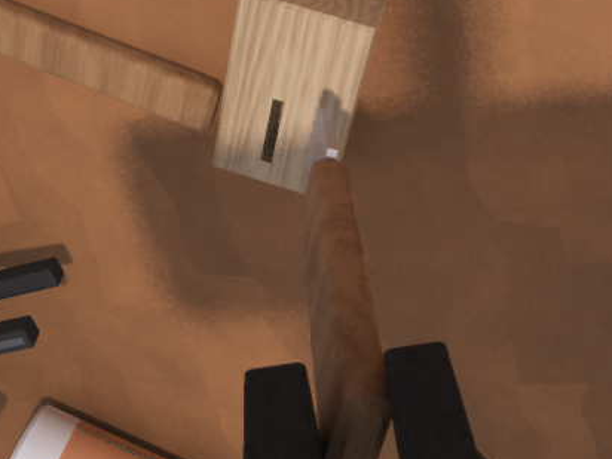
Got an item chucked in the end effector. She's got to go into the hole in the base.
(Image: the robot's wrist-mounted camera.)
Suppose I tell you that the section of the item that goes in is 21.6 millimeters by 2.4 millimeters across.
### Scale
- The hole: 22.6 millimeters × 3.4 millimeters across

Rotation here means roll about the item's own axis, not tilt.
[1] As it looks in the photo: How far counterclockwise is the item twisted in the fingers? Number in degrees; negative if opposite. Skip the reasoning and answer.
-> -21

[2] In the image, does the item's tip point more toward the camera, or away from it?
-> away

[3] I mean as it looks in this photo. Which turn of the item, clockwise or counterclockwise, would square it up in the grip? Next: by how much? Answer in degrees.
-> counterclockwise, 21°
